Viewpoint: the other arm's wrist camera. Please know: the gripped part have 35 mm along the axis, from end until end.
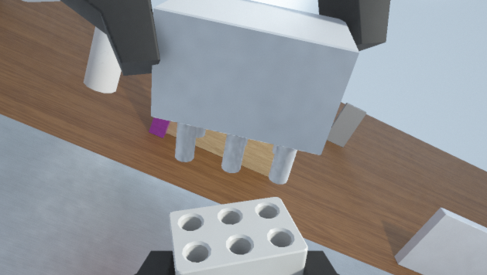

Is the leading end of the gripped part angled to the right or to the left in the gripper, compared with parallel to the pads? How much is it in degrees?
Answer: 7° left
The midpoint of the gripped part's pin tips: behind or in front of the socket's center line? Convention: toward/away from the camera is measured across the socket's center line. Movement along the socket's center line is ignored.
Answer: Behind
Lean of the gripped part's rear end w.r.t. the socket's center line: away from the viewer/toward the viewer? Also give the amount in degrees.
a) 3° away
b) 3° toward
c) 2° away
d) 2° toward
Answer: b
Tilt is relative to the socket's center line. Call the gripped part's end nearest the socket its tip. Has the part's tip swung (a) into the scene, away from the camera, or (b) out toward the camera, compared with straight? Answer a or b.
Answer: a
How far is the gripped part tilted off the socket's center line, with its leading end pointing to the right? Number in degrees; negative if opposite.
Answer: -8
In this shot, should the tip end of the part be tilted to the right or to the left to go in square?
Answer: It should be tilted to the right.
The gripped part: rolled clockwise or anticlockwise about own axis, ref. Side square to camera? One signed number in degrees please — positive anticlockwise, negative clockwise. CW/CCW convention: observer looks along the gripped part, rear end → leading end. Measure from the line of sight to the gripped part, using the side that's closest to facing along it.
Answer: -3
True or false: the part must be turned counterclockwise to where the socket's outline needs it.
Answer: True
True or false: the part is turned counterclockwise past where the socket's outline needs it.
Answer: False
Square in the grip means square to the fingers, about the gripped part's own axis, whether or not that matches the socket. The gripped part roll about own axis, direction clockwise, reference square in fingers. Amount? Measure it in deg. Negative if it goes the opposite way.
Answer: 28
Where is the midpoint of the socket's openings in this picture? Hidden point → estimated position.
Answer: [234, 229]
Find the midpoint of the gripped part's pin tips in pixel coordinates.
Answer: [234, 154]
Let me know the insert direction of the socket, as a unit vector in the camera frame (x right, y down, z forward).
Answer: [-0.02, 0.85, 0.53]
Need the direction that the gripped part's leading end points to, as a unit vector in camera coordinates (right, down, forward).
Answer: [-0.16, 0.80, 0.57]
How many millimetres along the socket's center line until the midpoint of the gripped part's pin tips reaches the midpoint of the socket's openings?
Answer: 23 mm
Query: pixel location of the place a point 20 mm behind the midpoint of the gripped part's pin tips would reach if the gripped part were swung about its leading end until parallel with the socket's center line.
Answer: [236, 81]
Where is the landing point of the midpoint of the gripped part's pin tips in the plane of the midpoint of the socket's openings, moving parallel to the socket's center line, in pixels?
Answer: [233, 220]
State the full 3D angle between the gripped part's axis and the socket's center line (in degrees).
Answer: 9
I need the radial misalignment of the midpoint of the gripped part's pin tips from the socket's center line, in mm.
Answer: 4
